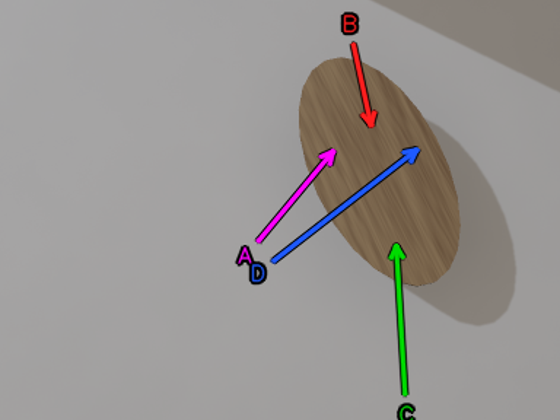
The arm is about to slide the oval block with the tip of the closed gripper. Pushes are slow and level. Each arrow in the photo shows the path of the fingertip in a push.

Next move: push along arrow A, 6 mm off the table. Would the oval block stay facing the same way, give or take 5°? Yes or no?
No
